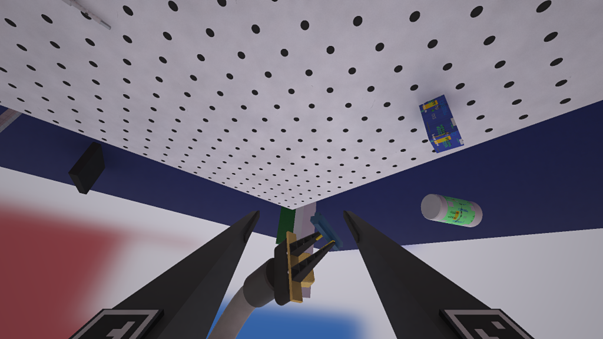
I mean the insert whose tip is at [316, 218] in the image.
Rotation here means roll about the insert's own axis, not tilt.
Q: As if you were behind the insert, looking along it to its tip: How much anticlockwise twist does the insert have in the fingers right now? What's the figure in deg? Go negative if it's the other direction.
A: 18

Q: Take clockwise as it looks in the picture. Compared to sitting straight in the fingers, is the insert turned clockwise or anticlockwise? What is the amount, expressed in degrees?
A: 18° clockwise
